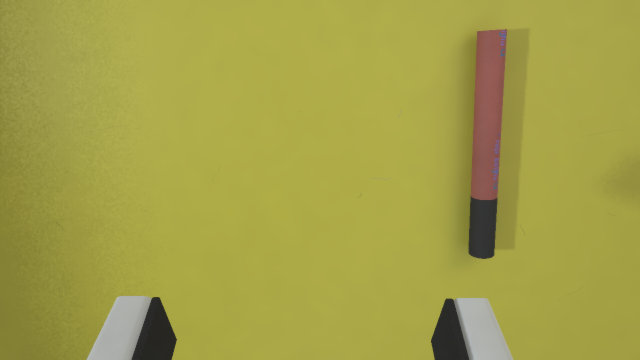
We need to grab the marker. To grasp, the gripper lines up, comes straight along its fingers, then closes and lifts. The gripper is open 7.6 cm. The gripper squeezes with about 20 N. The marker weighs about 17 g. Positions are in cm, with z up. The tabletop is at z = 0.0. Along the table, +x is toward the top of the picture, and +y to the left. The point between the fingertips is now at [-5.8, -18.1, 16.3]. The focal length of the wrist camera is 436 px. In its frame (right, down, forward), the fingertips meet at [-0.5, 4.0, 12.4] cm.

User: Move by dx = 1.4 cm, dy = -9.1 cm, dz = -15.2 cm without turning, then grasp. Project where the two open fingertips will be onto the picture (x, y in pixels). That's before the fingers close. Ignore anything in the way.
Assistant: [398, 151] and [522, 152]

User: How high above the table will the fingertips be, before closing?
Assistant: 1.1 cm

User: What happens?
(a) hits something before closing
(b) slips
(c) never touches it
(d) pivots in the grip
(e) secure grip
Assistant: e
